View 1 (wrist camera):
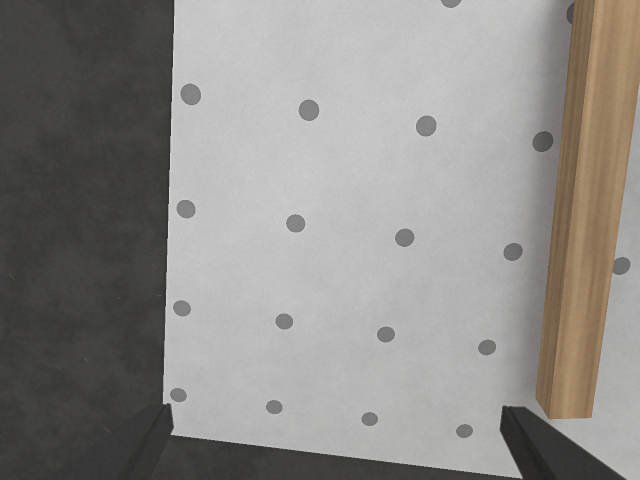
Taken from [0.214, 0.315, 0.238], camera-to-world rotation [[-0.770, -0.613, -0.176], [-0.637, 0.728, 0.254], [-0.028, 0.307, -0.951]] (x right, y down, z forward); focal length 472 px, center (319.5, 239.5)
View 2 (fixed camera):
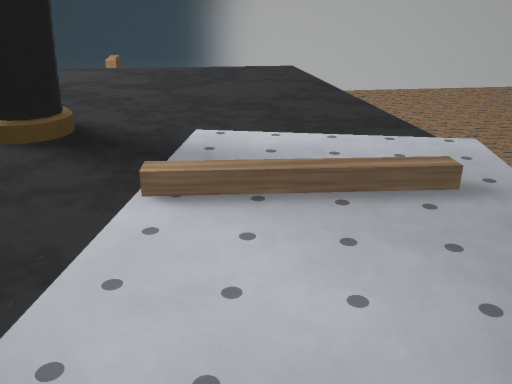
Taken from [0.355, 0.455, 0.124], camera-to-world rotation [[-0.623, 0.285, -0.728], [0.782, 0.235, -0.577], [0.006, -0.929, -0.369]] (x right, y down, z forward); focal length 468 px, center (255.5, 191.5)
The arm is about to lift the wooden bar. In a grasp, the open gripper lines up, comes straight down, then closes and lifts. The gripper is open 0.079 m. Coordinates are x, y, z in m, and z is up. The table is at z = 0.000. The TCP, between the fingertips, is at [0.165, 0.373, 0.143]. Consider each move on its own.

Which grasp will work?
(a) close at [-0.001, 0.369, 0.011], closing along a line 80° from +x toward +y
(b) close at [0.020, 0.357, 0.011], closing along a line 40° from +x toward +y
(b)

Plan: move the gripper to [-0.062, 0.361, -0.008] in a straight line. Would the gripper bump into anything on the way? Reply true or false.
true
